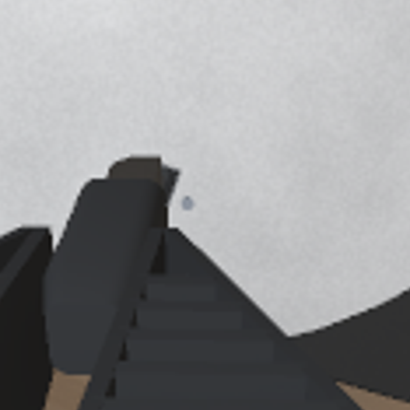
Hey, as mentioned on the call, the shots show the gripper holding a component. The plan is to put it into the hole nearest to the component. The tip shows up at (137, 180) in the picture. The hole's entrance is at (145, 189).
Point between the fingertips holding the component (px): (105, 282)

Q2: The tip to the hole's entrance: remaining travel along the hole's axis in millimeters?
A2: Unclear from nearly end-on: about 0 to 9 mm. A side view would settle it.
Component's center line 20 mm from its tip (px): (116, 248)

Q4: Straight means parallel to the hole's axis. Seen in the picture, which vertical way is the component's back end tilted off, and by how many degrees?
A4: Down, 13°

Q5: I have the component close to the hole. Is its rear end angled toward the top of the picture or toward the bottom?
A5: Bottom

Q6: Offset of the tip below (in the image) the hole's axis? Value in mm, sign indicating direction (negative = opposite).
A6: -2.0

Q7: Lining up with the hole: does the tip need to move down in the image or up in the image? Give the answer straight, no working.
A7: Down
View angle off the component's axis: 27°
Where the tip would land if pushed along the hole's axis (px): (137, 176)

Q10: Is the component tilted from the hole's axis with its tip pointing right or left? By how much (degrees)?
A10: 9° right
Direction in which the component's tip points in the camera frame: [0.02, -0.50, 0.87]

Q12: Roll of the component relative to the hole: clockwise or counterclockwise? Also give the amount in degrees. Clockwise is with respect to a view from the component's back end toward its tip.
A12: 22° counterclockwise
